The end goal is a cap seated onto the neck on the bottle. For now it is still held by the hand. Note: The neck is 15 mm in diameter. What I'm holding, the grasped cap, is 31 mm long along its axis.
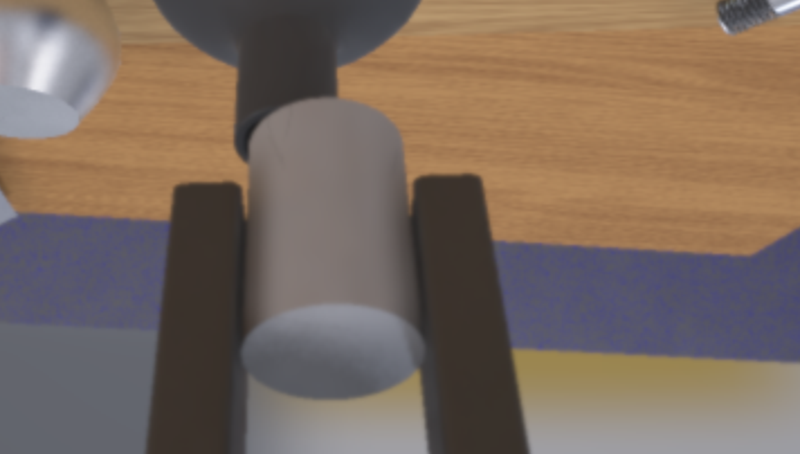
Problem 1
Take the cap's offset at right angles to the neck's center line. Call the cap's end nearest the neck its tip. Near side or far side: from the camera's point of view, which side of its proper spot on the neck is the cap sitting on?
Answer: Near side

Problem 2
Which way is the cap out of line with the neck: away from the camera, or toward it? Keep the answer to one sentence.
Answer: It is out of line toward the camera.

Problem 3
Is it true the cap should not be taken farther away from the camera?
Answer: No

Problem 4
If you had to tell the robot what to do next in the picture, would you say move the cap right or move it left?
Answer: I'd say move it left.

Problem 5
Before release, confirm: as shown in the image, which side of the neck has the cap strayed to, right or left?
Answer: Right

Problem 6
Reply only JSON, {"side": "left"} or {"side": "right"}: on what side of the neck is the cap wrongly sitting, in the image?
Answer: {"side": "right"}
